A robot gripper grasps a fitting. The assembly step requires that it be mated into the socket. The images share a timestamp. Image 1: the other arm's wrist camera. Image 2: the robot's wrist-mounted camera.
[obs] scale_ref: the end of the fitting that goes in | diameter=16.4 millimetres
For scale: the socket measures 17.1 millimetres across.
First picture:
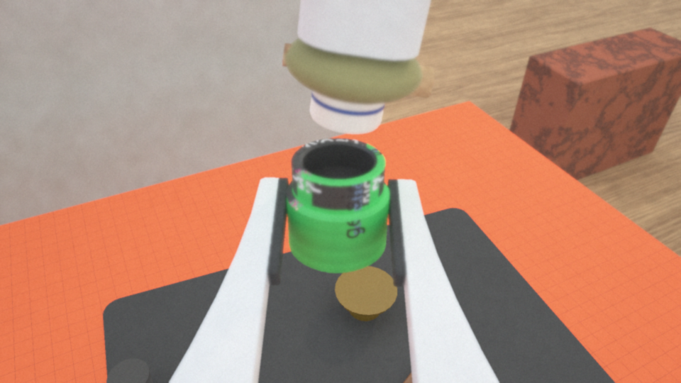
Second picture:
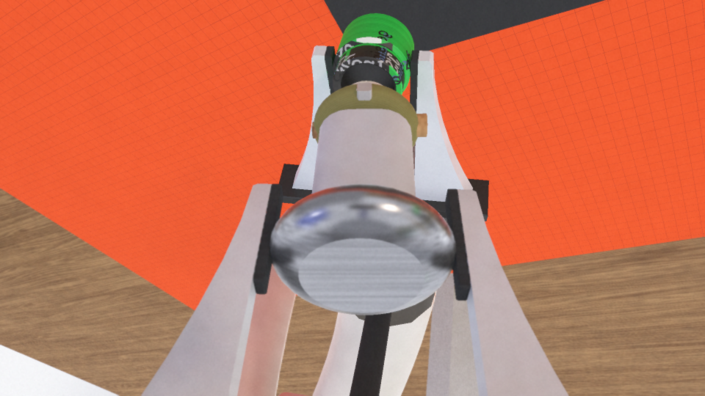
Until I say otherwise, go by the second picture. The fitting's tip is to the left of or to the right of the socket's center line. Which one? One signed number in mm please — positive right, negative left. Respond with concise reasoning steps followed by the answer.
Leading end at [366, 102], socket at [367, 88]
Gap along the axis ≈ 9.8 mm
Pushed straight in, it lands at [371, 84]
Its miss has a component of 3.1 px right
Scale that way ≈ 3.19 px/mm
Offset = 3.1 / 3.19 = 1.0 mm
=> 1.0

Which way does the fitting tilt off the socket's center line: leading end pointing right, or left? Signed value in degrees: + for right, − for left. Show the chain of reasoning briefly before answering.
Leading end at [366, 102]
50 mm back along its center line: [363, 228]
If it were straight, that would be at [335, 228]
The difference has a component of 26.7 px right
At about 4.22 px/mm, that's 26.7 / 4.22 = 6.3 mm
Its rear end leans asin(6.3 / 50) = 7° that way, so its leading end points left
=> -7

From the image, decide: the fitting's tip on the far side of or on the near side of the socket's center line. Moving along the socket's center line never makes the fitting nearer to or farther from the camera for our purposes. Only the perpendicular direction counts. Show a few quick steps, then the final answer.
The second picture: leading end at [366, 102], socket at [367, 88]
The first picture: leading end at [345, 118], socket at [338, 159]
Let g be the gap along the axis, d the offset away from the second picture's camera, and s the offset to the right in the second picture
s ≈ 1.0 mm
In the second picture it looks 4.1 mm out along the axis: 0.59 g + 0.81 d = 4.1
In the first picture it looks 9.4 mm out along the axis: 0.87 g - 0.48 d - 0.11 s = 9.4
Solving: g = 9.8 mm, d = -2.1 mm
=> near side

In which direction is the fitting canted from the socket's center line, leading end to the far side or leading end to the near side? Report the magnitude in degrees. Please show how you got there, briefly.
If it were straight, the fitting would be seen about 37° from end-on
It's seen about 36° from end-on
Its rear end leans 37 - 36 = 1° to the near side, so its leading end points to the far side
=> 1° to the far side

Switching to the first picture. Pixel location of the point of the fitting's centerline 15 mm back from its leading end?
[355, 54]

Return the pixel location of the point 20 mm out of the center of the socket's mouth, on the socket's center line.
[339, 78]

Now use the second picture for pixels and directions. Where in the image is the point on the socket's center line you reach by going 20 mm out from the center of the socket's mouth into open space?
[356, 128]

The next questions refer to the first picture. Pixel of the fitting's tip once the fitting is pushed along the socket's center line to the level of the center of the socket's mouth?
[344, 155]

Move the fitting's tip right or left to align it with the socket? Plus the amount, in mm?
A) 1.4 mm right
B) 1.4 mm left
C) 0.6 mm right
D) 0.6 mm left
B

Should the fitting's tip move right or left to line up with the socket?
left
